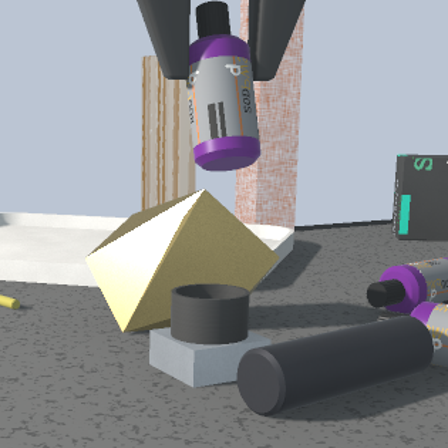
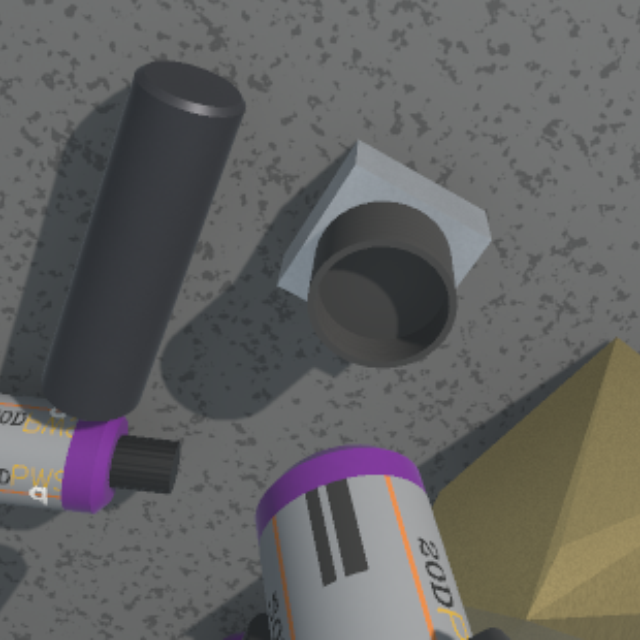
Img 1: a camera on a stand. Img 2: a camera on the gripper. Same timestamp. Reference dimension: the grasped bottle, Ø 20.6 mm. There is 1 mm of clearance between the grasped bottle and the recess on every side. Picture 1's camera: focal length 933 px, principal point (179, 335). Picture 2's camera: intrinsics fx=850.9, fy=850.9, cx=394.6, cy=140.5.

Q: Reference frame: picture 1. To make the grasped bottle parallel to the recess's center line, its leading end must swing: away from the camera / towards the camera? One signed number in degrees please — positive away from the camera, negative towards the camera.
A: 19

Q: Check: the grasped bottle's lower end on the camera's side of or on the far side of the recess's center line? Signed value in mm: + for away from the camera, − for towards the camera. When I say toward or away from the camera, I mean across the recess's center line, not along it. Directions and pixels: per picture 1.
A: -2.1

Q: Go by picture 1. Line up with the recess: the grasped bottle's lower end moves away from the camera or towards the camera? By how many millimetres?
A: 2.1 mm away

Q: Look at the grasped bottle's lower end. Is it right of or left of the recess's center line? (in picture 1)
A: right

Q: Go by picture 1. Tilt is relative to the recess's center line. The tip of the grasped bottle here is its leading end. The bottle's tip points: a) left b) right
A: b

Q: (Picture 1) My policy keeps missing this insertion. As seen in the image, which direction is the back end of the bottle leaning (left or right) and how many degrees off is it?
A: Left, 7 degrees
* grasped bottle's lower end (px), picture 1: (228, 164)
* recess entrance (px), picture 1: (210, 291)
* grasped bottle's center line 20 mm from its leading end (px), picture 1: (221, 100)
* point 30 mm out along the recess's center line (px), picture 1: (212, 197)
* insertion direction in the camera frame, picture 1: [-0.01, 0.97, 0.25]
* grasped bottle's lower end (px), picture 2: (336, 487)
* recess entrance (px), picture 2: (382, 306)
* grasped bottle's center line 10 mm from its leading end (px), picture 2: (354, 564)
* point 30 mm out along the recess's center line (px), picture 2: (379, 428)
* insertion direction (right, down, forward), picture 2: [0.00, -0.37, 0.93]
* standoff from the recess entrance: 40.5 mm
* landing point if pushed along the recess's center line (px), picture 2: (351, 307)
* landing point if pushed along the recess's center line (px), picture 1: (225, 293)

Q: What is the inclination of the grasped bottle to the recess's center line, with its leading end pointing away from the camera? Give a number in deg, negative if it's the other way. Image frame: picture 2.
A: -13

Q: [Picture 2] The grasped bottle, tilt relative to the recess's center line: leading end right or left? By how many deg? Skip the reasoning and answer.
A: 16° left

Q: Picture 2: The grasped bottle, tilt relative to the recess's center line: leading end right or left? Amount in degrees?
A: 16° left
